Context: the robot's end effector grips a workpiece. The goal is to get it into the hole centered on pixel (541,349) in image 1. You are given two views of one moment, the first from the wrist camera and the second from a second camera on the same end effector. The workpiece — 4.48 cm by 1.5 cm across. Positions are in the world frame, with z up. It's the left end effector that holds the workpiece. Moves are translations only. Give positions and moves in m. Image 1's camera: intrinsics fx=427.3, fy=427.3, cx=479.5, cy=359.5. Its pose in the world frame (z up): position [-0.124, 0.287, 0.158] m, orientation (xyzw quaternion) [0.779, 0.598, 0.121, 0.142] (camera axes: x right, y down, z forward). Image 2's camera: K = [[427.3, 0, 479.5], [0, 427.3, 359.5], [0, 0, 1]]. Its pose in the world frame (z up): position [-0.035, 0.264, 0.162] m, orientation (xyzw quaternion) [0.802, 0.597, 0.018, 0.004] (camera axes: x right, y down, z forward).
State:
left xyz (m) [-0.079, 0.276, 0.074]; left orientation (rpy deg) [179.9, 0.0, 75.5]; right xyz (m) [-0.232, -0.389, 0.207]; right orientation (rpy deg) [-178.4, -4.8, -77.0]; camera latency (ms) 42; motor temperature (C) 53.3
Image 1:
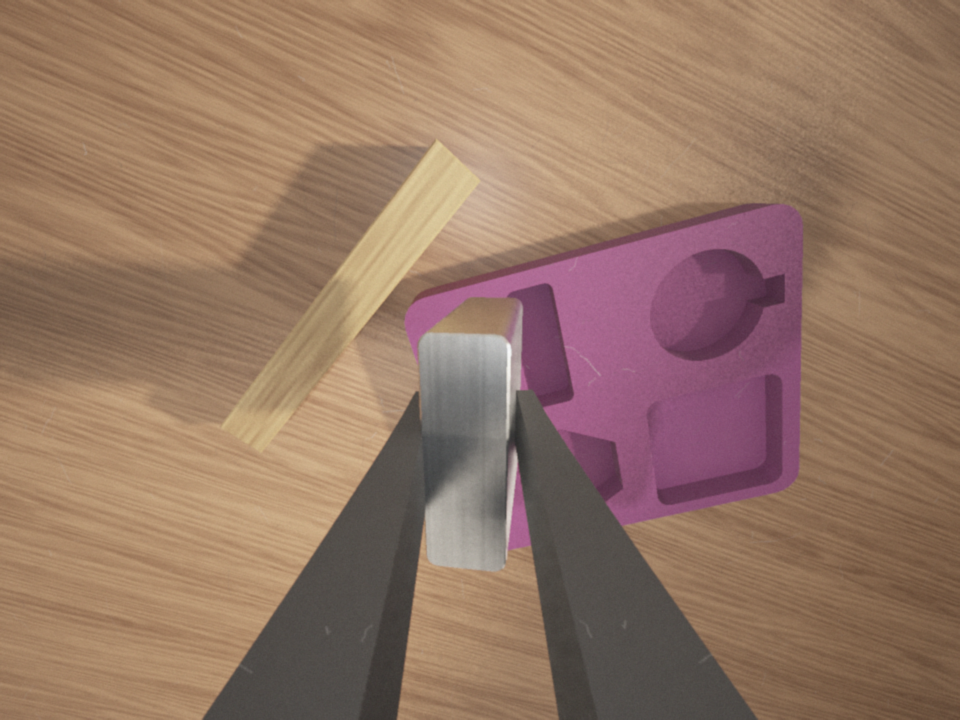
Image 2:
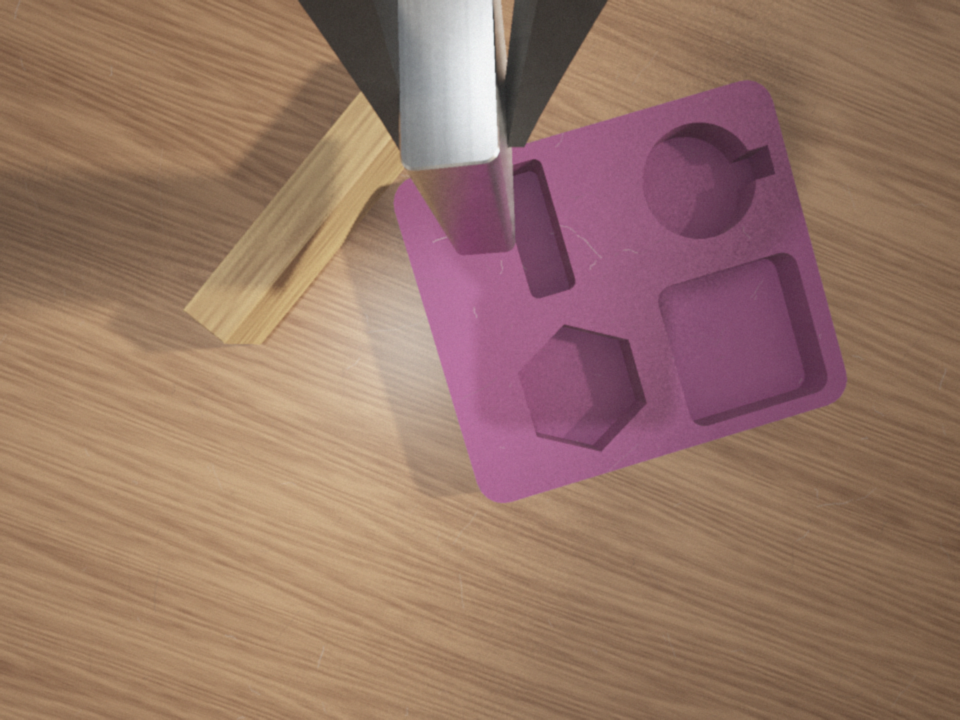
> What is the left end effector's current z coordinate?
0.074 m

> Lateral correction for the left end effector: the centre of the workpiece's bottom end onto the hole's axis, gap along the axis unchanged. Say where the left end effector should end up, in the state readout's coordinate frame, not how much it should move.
[-0.069, 0.294, 0.074]
